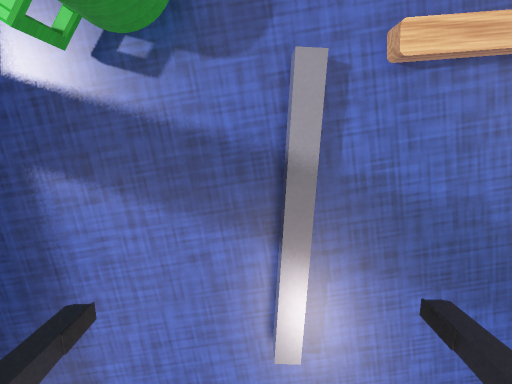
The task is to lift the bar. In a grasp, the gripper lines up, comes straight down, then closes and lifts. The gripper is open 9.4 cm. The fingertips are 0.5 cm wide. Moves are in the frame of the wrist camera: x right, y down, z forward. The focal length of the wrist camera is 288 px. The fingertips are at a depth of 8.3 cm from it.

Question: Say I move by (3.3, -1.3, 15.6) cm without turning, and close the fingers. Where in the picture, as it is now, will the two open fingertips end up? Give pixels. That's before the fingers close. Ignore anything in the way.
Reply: (239, 217) and (352, 216)

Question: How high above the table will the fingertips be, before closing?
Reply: 1.9 cm

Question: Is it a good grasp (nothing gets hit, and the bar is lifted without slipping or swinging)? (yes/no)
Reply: yes

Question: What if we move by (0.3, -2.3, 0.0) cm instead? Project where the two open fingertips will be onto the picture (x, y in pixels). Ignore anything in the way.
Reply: (106, 230) and (430, 226)

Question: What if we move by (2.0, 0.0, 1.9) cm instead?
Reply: (182, 288) and (446, 285)

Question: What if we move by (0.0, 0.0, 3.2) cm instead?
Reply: (140, 277) and (374, 274)

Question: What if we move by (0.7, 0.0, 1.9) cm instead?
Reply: (145, 288) and (408, 285)
